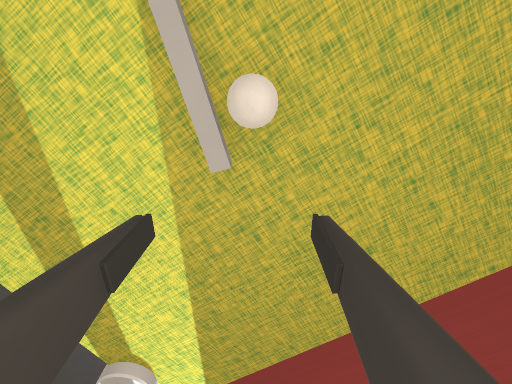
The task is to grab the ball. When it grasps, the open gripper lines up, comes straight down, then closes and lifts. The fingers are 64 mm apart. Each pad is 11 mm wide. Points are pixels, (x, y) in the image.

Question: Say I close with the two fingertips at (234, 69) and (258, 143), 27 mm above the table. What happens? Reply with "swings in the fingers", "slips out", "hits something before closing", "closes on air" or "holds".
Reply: holds
